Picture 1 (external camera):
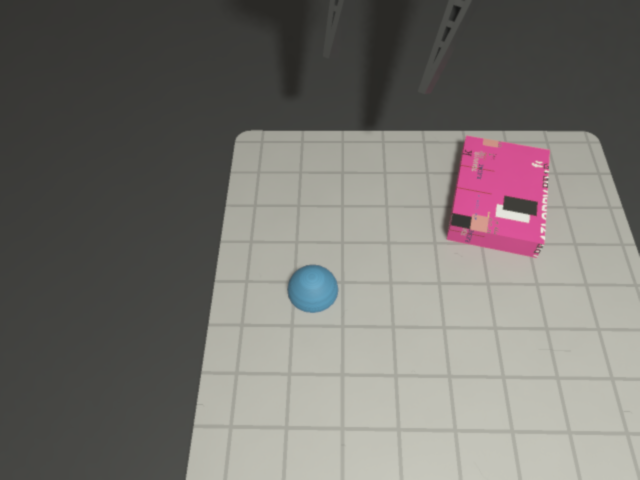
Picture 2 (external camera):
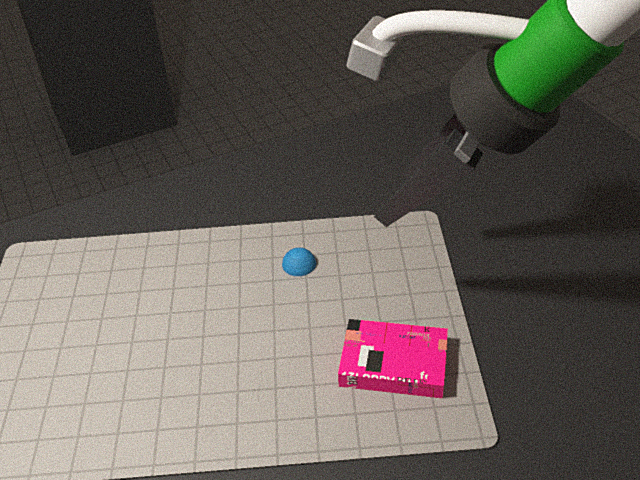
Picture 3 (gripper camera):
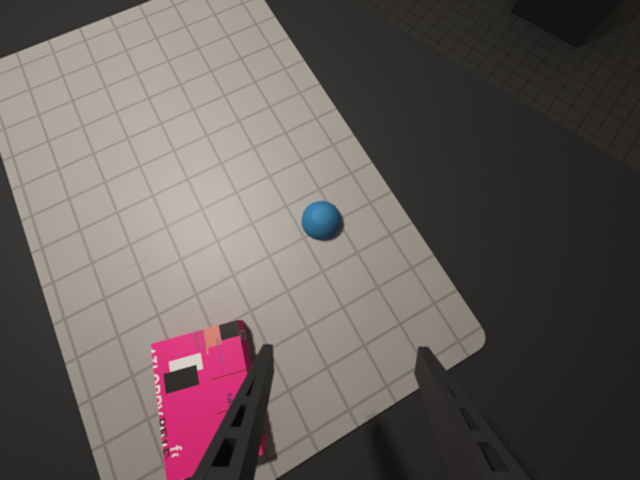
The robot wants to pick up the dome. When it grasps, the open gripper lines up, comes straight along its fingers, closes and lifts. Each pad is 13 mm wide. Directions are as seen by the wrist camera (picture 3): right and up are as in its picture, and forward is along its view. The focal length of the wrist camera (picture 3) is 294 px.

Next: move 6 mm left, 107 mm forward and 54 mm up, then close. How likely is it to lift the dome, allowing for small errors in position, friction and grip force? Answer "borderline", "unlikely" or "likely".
unlikely

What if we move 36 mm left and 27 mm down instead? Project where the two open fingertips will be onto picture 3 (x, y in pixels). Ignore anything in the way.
(182, 425) and (324, 427)

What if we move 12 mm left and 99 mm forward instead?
(277, 303) and (354, 304)

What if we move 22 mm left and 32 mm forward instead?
(239, 332) and (350, 334)
